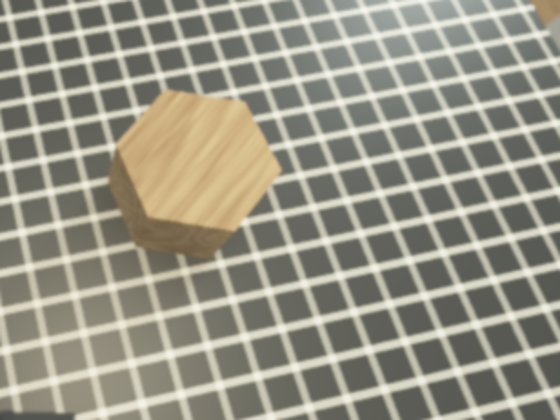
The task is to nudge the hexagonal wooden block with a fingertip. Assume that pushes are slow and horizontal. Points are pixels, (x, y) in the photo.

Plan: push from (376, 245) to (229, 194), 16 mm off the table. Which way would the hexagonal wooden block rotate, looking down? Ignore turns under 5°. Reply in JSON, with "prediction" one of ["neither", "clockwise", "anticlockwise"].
{"prediction": "neither"}
